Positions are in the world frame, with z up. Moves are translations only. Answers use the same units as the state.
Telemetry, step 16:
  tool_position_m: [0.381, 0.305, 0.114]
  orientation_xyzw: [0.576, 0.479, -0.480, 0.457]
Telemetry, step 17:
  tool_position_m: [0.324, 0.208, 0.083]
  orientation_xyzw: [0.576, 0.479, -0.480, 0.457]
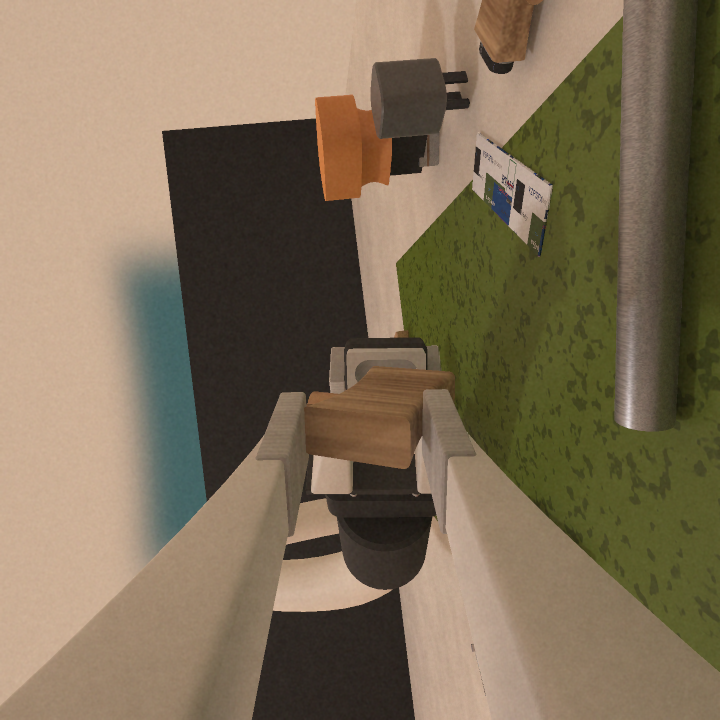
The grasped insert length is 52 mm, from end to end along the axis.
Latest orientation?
[0.576, 0.479, -0.480, 0.457]
